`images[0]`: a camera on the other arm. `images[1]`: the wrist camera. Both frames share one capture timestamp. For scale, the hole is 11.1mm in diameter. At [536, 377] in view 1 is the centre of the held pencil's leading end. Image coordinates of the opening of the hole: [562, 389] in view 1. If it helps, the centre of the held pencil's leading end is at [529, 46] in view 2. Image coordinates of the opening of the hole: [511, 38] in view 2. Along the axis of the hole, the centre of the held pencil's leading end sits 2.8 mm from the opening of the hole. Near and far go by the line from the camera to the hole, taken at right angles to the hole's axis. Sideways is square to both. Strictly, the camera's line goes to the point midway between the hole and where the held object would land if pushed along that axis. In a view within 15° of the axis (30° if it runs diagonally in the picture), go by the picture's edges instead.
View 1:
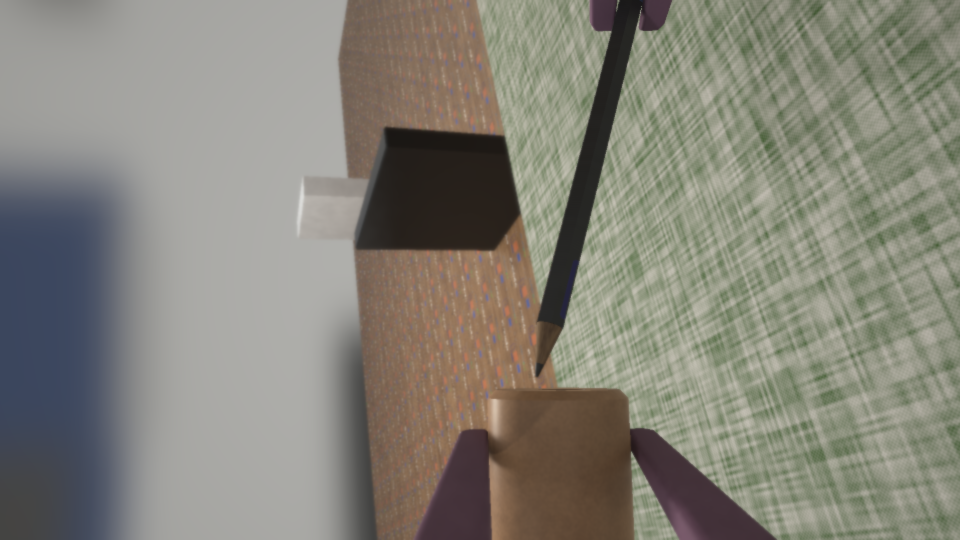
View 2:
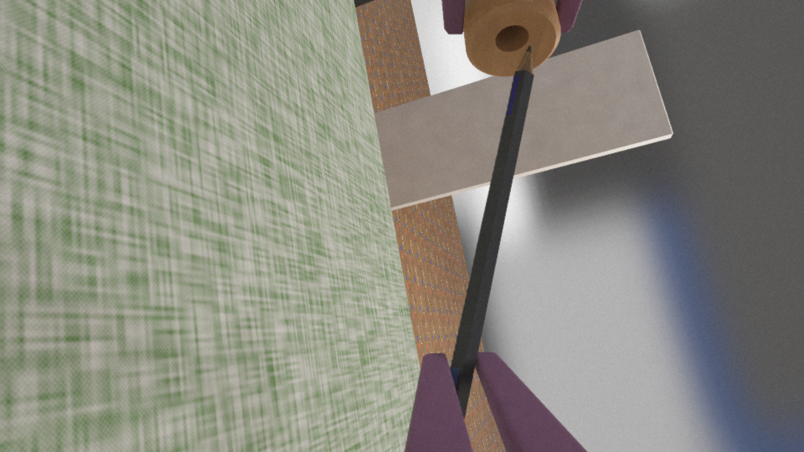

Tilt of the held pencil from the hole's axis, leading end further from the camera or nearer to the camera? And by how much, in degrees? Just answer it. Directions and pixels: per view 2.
Nearer, 4 deg
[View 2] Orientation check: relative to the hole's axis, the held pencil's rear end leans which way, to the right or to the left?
Left
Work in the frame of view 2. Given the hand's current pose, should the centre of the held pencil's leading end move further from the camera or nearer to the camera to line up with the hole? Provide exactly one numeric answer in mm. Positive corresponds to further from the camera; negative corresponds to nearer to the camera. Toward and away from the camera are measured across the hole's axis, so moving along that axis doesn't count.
-3
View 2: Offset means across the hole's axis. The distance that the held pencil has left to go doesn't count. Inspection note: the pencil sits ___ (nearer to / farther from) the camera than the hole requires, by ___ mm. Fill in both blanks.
Farther from, 3 mm
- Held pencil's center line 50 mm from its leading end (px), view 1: [584, 185]
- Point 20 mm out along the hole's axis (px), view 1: [560, 301]
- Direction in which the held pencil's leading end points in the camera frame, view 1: [-0.27, 0.91, -0.30]
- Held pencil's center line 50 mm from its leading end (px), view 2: [502, 178]
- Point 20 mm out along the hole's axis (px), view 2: [520, 83]
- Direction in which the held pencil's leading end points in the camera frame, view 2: [0.25, -0.91, 0.32]
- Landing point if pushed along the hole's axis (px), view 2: [528, 40]
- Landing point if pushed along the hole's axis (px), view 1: [536, 389]
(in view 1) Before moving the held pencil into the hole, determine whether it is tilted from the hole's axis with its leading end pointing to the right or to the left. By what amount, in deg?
Left, 15 deg
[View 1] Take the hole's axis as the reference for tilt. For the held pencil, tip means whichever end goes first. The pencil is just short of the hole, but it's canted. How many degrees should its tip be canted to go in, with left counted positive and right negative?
-15°
